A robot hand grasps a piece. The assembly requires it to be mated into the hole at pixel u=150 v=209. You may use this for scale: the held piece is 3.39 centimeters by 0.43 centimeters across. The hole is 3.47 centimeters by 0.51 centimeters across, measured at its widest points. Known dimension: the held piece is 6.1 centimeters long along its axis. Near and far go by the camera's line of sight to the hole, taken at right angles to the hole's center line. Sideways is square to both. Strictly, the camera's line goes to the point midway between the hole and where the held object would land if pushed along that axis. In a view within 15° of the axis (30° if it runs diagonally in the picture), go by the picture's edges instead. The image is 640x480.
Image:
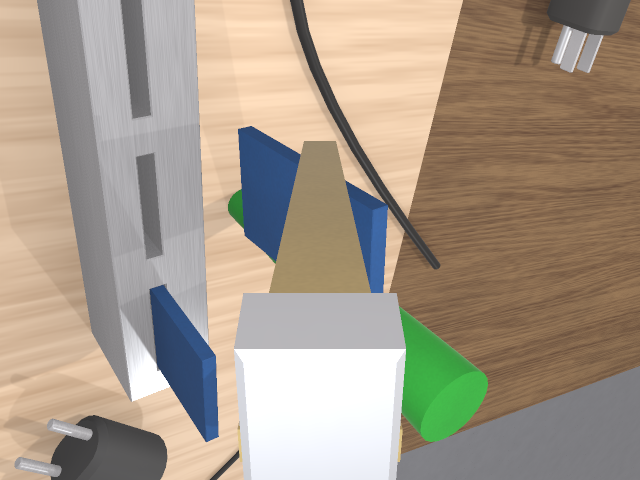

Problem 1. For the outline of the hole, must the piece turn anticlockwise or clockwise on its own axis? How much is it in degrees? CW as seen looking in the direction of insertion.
0°

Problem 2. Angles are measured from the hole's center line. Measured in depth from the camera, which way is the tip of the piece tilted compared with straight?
Away from the camera

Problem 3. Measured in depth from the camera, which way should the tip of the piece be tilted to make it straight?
Toward the camera

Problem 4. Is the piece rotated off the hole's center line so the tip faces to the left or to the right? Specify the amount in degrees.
left, 4°

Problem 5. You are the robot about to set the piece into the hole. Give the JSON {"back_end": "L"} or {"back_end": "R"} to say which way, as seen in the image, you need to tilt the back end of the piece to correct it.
{"back_end": "L"}
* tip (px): (247,182)
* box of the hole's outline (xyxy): [137, 153, 163, 260]
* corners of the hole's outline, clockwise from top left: (137,157), (154,153), (163,255), (147,260)
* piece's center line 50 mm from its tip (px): (350,254)
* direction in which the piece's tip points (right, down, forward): [-0.57, -0.41, 0.72]
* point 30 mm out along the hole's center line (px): (195,262)
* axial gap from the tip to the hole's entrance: 11.2 mm
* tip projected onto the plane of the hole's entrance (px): (229,166)
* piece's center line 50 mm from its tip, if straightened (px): (346,272)
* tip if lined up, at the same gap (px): (166,227)
